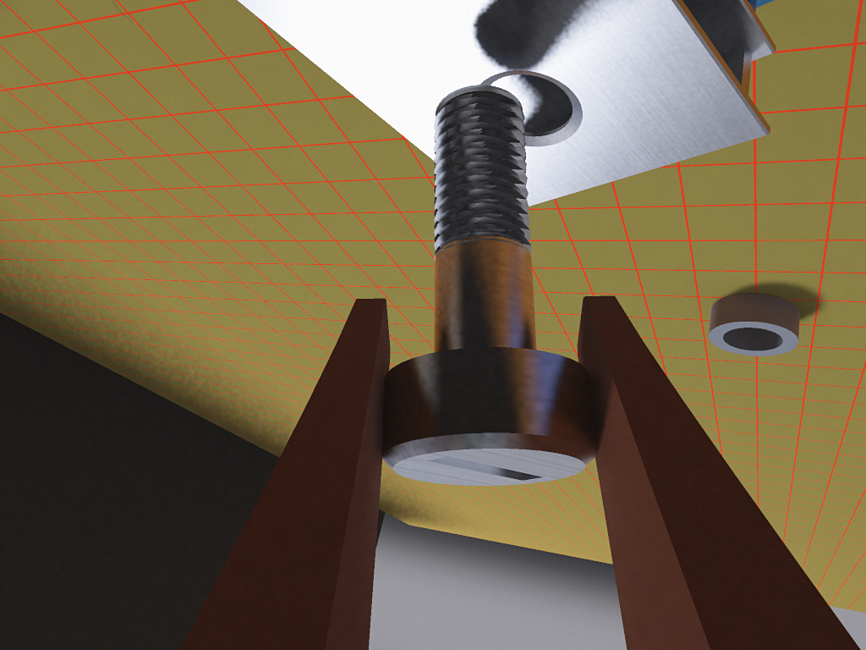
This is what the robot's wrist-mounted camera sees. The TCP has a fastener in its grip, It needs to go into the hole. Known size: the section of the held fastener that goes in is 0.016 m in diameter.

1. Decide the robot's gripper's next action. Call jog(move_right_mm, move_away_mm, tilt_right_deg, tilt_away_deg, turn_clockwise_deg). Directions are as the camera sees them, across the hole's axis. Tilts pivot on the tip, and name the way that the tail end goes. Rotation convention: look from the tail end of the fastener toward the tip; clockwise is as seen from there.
jog(8.3, 7.1, -13, 1, 0)
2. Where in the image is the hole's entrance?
(526, 111)
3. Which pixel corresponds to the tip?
(478, 113)
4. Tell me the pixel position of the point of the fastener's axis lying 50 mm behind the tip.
(486, 386)
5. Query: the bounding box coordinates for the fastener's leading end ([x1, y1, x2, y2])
[437, 84, 520, 138]
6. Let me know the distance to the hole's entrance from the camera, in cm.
14.3 cm
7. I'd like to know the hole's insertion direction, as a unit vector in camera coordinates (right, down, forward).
[0.23, -0.90, 0.37]
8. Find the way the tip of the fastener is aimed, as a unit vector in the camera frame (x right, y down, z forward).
[0.00, -0.93, 0.38]
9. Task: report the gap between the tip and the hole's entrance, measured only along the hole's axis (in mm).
9 mm
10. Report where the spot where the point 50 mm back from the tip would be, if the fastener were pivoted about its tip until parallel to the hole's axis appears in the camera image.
(409, 377)
